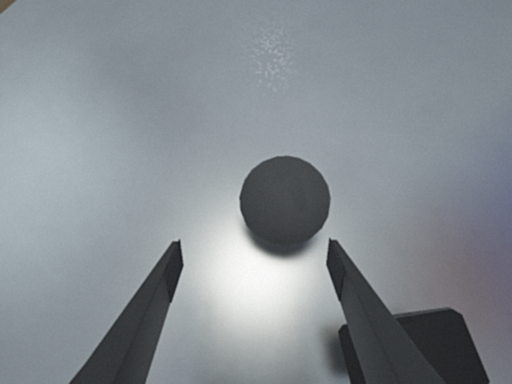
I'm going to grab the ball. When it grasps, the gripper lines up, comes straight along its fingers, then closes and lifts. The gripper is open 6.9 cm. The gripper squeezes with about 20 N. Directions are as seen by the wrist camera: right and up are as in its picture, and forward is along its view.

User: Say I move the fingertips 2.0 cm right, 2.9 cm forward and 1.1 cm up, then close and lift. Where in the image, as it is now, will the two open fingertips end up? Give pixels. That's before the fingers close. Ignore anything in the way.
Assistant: (229, 222) and (349, 221)

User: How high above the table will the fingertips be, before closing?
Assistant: 5.4 cm

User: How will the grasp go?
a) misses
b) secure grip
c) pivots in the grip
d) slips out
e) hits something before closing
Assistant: a
